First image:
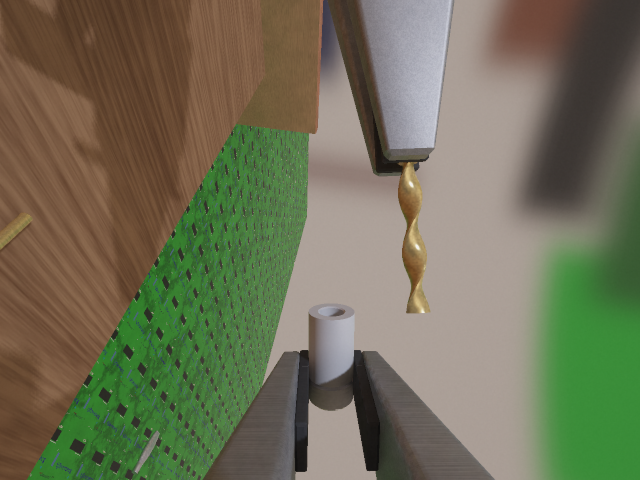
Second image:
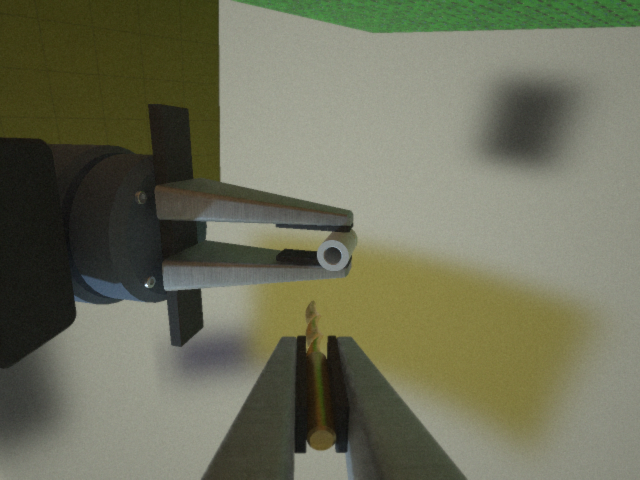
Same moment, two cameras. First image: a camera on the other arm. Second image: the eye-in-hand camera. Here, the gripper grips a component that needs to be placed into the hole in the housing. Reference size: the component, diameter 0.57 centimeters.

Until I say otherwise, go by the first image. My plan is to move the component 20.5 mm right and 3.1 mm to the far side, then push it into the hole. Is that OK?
Not yet. That move goes the wrong way. Tilt the component's back end 5° right and 15° to the near side, pivoting on its leading end. Move the component 20.5 mm left and 3.1 mm to the far side. Then guide it straight in.
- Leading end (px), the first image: (418, 312)
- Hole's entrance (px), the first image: (331, 311)
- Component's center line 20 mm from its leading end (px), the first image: (412, 226)
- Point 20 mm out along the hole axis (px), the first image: (332, 231)
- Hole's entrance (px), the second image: (332, 255)
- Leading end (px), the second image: (312, 307)
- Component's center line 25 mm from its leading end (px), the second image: (315, 341)
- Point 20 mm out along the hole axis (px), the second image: (319, 274)
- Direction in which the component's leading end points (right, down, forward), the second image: [-0.05, -0.22, 0.98]
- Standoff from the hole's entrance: 2.1 mm
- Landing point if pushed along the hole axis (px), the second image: (314, 305)
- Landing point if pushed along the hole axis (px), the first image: (417, 321)
